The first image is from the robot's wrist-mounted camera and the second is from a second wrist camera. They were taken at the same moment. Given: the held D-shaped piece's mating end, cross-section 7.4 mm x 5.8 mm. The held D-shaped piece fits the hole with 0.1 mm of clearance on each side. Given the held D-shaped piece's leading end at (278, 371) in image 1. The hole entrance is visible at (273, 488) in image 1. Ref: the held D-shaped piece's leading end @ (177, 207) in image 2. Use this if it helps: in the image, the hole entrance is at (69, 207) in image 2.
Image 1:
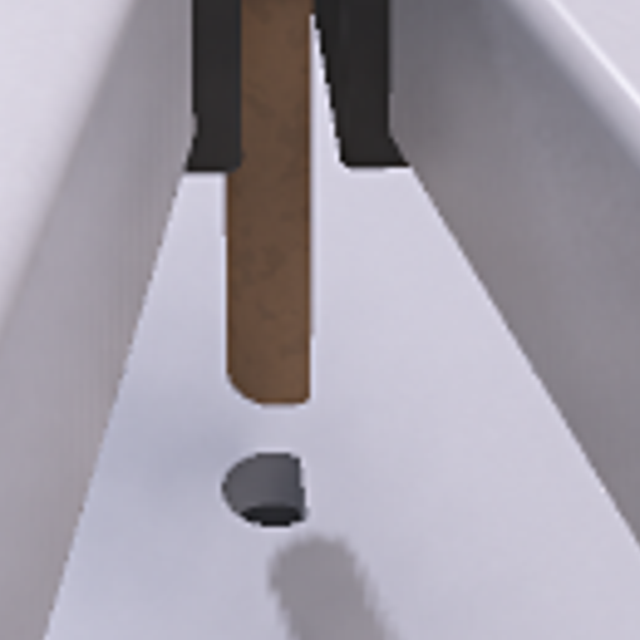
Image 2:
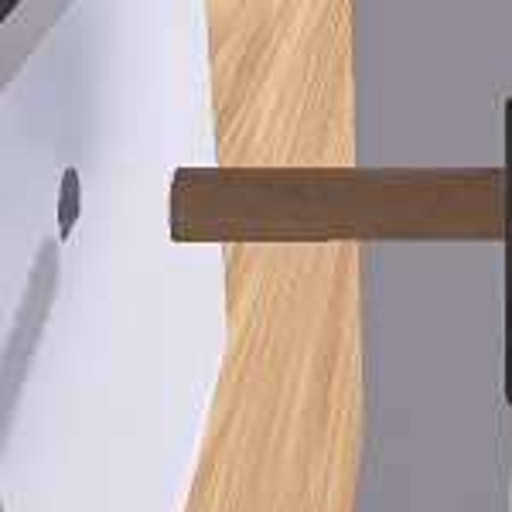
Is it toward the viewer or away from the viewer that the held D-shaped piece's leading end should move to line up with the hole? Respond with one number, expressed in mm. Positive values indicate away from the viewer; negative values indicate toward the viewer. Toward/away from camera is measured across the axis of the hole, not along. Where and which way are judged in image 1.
-1
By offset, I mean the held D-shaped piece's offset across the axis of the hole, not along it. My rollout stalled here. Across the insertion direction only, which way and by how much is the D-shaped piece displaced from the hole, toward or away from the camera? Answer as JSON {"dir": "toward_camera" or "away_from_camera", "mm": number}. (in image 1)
{"dir": "away_from_camera", "mm": 1}
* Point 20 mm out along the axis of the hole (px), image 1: (272, 260)
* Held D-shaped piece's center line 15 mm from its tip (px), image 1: (277, 196)
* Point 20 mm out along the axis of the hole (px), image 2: (283, 206)
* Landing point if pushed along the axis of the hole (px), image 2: (72, 207)
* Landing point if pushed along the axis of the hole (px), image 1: (278, 481)
